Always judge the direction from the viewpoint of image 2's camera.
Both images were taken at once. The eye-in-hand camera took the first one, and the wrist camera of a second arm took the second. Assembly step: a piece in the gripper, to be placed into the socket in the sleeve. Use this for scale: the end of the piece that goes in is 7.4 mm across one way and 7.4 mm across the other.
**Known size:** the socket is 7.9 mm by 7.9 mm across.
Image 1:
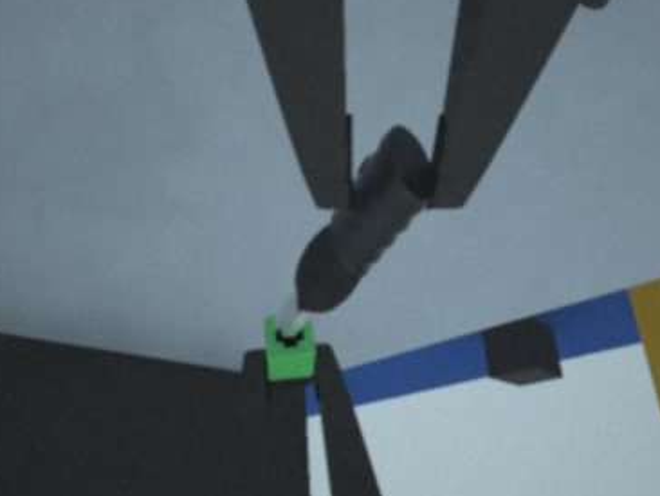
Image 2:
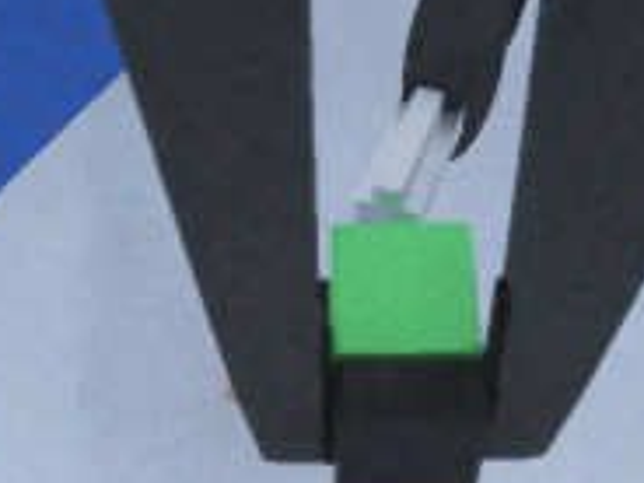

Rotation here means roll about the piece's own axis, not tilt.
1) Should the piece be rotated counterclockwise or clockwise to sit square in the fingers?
Counterclockwise
